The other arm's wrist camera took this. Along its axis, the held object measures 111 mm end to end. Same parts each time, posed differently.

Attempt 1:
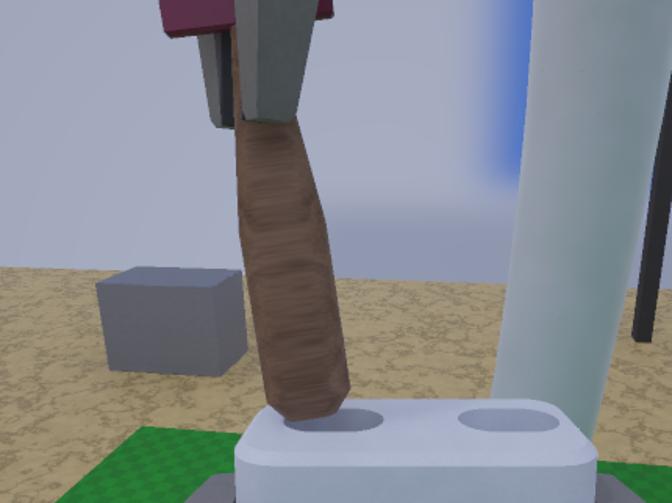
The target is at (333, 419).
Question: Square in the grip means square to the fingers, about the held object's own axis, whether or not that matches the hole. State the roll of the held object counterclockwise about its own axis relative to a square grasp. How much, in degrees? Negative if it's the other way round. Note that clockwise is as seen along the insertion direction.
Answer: -29

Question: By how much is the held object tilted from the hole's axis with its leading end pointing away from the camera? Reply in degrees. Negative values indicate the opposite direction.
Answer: -5

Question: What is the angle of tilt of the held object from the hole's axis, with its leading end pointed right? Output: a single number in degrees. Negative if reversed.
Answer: 8

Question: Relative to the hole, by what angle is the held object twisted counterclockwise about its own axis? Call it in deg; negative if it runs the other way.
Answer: 4

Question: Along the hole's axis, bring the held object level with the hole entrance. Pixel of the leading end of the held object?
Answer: (312, 423)

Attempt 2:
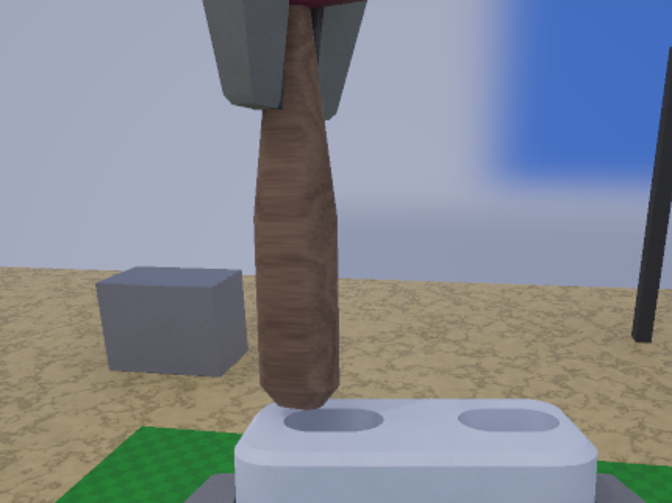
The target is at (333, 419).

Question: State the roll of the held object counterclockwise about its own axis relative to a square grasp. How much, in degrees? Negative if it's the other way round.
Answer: 14

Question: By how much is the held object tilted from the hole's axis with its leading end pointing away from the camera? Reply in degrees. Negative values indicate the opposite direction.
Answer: 0

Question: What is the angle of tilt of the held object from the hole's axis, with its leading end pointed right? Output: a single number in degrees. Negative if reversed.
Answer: 0

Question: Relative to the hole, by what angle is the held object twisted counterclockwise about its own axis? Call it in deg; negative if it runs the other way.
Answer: -22

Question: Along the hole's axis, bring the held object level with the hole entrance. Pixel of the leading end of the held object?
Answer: (300, 418)

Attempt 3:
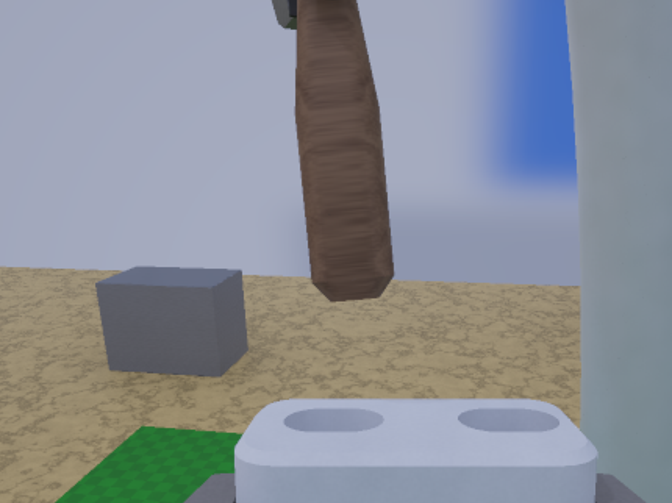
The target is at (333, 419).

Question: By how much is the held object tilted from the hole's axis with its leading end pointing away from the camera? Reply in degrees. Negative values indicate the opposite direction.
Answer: -5

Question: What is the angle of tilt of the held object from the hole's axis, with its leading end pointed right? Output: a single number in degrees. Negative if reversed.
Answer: 5

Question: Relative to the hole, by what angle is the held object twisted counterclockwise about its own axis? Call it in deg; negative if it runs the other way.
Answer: -1

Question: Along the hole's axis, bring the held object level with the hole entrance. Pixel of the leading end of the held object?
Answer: (355, 413)

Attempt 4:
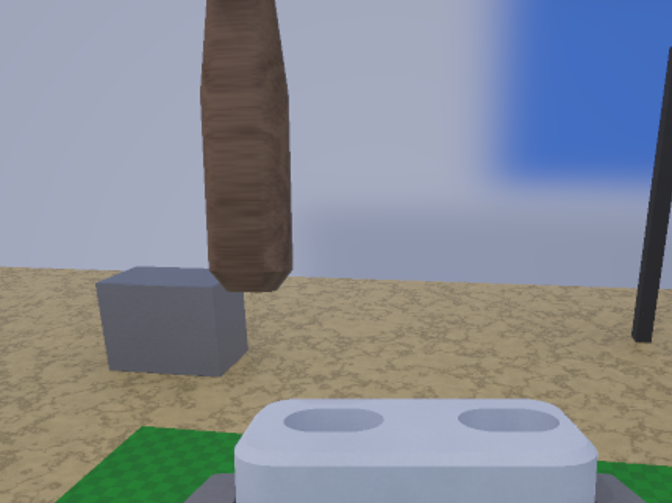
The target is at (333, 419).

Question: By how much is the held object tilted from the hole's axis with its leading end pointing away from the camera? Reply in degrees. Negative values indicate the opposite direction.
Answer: 0

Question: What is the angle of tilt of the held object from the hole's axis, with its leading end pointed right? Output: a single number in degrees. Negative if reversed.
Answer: 0

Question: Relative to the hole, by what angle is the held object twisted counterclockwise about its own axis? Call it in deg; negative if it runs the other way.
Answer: -10

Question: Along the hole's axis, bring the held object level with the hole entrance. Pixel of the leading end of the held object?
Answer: (256, 415)

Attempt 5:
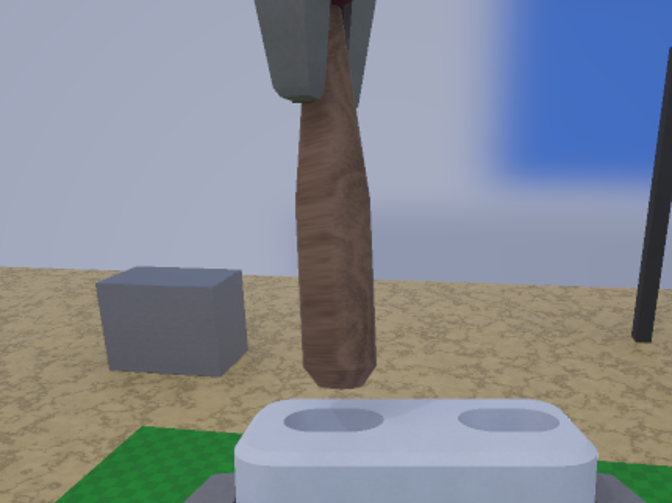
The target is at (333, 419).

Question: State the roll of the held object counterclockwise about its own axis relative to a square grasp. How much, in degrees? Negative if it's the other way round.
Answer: -20

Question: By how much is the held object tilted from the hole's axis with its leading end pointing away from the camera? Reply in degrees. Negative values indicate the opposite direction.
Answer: -7

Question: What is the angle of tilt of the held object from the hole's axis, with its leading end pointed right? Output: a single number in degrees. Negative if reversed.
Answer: 2

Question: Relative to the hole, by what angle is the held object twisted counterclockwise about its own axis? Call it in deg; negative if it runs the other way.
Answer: -41

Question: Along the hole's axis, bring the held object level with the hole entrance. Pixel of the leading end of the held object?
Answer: (340, 416)

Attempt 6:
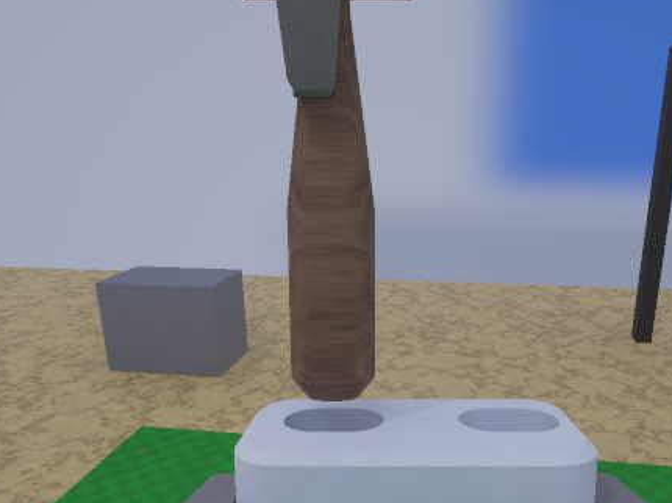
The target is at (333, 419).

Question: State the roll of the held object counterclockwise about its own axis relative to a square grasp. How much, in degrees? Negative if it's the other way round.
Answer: 0

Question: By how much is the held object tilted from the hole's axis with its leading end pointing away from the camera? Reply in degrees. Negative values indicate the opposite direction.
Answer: 0

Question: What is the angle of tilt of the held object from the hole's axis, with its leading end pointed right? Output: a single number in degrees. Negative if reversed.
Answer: 0

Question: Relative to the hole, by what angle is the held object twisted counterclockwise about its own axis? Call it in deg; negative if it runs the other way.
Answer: 0

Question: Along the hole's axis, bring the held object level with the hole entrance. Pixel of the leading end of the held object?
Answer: (333, 419)

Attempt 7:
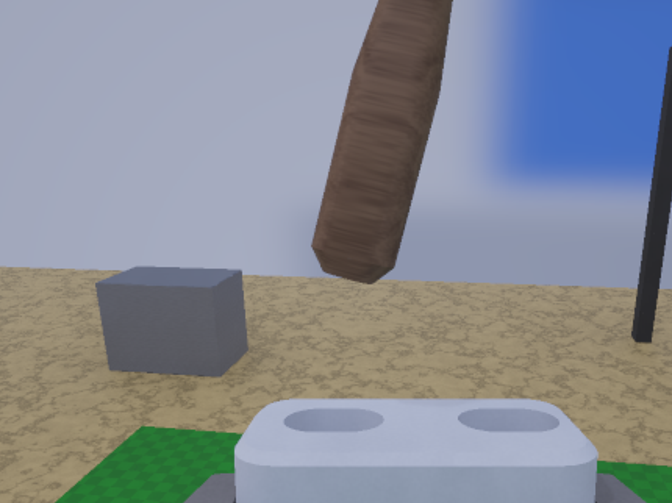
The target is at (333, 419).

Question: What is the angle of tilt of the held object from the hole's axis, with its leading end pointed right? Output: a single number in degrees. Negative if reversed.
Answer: -14

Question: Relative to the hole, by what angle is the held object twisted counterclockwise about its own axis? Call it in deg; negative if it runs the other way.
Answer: -10

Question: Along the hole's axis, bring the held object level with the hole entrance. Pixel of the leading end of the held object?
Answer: (349, 419)

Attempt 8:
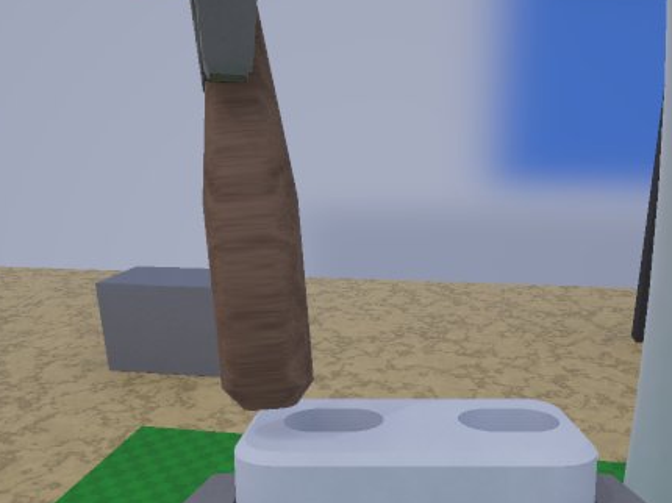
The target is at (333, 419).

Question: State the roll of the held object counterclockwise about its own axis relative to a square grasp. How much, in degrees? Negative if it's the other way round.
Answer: -19

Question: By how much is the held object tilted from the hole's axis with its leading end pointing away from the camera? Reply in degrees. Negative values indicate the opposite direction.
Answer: -5

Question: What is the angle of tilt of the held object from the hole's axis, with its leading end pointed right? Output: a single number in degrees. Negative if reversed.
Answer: 4

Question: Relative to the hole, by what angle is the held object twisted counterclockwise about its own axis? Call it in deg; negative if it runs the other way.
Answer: -1

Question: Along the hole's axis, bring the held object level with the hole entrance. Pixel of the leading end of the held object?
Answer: (271, 438)
